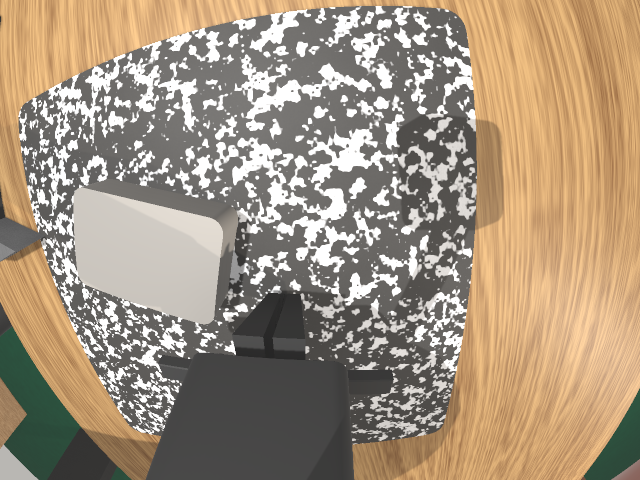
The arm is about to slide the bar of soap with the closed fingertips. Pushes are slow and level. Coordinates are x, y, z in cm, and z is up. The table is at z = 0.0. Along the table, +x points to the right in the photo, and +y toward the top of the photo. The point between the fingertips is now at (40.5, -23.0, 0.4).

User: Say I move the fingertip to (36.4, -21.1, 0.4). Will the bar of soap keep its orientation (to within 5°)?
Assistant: Yes
